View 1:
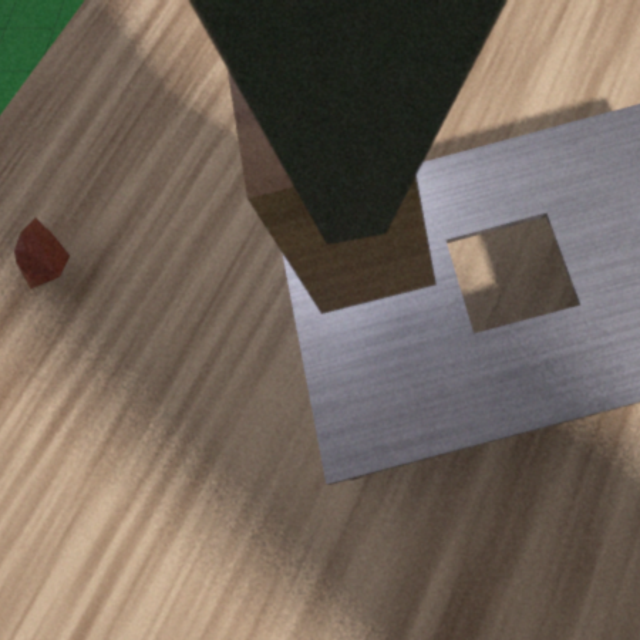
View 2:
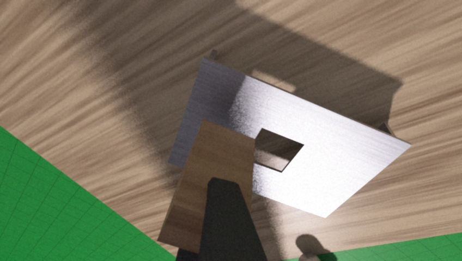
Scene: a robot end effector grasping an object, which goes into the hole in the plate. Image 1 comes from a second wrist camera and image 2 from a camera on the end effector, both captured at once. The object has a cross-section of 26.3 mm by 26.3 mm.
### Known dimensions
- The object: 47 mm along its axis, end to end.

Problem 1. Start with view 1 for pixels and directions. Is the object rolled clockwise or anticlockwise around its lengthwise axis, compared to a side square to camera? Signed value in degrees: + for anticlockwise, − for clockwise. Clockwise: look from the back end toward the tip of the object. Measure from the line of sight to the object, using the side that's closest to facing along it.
-7
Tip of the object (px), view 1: (367, 248)
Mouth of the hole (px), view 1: (511, 271)
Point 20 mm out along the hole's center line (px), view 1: (514, 232)
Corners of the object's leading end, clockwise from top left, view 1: (302, 214), (410, 187), (436, 285), (321, 314)
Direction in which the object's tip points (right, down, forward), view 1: [0.10, 0.34, 0.94]
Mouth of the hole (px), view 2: (272, 152)
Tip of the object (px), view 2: (219, 147)
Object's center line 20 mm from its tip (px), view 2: (213, 177)
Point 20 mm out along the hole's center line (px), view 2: (273, 177)
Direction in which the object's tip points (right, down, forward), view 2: [0.11, -0.61, 0.79]
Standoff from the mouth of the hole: 19.2 mm
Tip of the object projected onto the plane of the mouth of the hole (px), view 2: (224, 124)
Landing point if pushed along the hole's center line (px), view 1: (380, 284)
